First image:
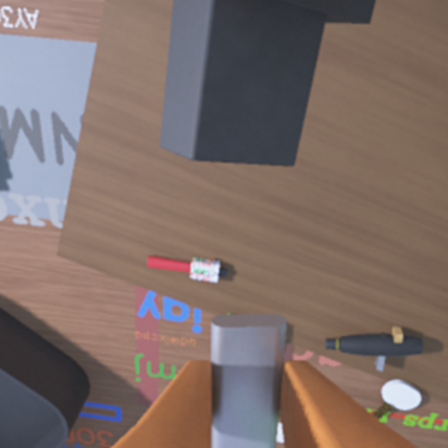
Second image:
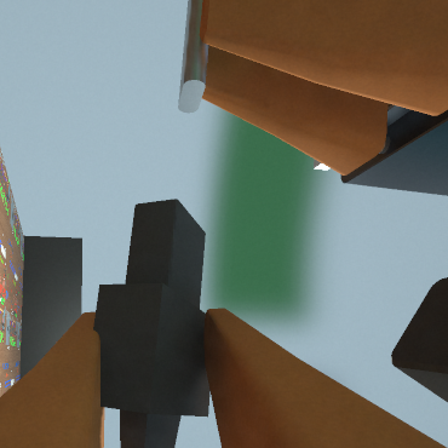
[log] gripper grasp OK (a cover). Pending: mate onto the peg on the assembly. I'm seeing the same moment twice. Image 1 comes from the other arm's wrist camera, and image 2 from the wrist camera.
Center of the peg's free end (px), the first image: (249, 320)
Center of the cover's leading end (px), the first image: (228, 157)
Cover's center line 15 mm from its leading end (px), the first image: (244, 52)
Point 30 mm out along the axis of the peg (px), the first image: (255, 155)
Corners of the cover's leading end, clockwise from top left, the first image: (157, 146), (257, 154), (296, 167), (191, 161)
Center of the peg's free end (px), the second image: (191, 97)
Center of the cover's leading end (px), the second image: (172, 219)
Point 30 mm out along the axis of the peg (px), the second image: (180, 217)
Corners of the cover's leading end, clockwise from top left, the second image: (133, 203), (177, 197), (206, 233), (167, 236)
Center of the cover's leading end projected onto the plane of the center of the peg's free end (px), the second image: (182, 106)
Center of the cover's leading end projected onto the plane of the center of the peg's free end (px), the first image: (226, 317)
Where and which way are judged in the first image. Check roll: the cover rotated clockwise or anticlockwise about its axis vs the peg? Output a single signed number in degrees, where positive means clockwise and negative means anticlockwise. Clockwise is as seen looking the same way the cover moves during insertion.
-29
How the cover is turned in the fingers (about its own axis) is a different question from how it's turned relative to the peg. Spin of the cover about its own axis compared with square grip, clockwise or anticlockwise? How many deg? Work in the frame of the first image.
28 degrees anticlockwise
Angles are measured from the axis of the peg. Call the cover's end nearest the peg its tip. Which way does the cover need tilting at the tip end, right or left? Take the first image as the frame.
Right
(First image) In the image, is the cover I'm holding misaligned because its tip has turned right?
No
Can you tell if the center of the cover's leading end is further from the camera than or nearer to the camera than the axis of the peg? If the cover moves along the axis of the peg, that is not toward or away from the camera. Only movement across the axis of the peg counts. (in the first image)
Further
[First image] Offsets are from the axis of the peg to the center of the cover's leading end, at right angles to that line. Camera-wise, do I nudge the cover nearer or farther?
nearer
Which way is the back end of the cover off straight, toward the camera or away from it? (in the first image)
Away from the camera, by 2°.
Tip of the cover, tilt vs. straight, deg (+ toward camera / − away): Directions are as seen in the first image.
2°
